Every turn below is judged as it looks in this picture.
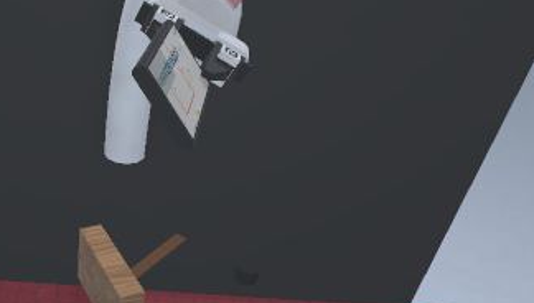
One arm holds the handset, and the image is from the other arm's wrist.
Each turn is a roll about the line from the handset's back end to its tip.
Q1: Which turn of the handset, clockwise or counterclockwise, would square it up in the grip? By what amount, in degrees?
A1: counterclockwise, 28 deg
